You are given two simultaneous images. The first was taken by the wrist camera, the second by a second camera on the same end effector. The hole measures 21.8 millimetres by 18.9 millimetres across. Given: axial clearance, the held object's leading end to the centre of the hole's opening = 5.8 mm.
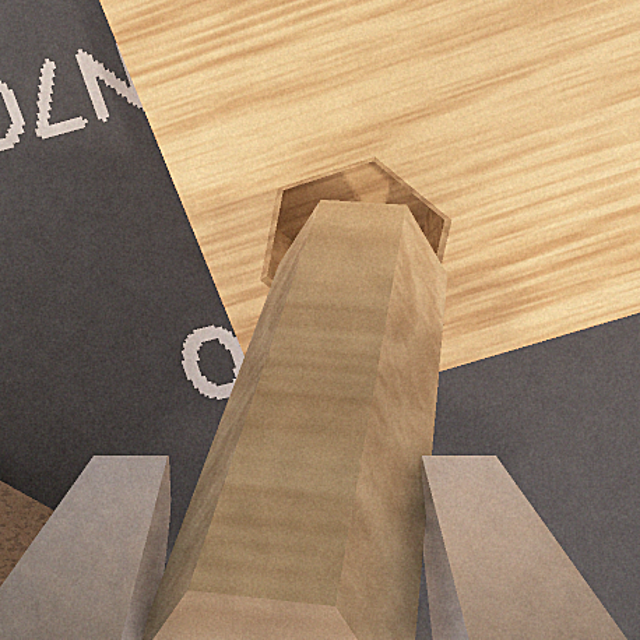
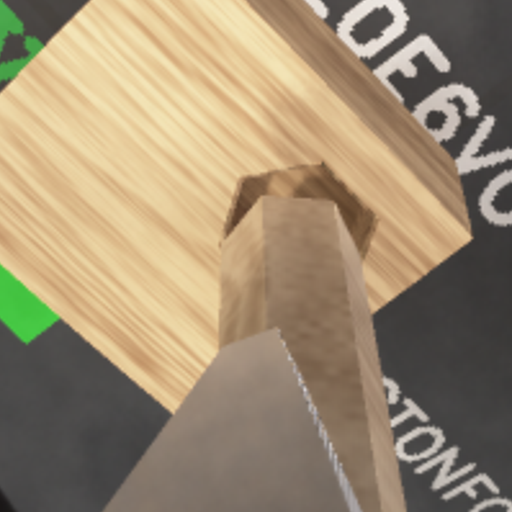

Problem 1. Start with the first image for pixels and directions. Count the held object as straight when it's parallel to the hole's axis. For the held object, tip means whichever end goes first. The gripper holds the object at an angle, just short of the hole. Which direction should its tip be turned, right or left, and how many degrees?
Left, 7 degrees
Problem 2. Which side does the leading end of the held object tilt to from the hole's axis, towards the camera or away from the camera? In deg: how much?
3° towards
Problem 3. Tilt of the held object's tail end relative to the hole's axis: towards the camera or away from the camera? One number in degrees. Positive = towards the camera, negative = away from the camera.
-3
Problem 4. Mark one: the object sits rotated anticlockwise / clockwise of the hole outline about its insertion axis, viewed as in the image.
clockwise
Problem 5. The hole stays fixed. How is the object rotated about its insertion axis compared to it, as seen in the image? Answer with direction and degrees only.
clockwise 20 degrees
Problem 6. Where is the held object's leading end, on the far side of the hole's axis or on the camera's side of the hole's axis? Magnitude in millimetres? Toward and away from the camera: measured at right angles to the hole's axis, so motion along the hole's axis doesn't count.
0.2 mm to the camera's side
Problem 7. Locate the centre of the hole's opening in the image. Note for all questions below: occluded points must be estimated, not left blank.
[354, 250]
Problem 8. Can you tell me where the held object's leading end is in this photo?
[362, 269]
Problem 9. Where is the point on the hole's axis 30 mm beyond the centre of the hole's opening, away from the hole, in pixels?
[356, 380]
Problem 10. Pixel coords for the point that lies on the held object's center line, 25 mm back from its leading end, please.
[333, 395]
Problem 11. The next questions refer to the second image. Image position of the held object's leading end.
[290, 249]
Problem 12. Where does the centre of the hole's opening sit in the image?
[297, 233]
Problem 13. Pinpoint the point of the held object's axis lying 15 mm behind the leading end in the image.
[296, 317]
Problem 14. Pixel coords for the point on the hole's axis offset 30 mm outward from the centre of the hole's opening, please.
[283, 357]
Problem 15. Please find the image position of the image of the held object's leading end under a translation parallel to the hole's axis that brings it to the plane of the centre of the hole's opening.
[293, 229]
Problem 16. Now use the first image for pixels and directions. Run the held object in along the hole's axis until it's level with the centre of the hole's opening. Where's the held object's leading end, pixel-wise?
[362, 248]
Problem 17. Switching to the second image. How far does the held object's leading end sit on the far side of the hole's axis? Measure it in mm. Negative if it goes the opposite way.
-0.6
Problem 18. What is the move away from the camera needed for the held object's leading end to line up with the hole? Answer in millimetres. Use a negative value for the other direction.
0.6
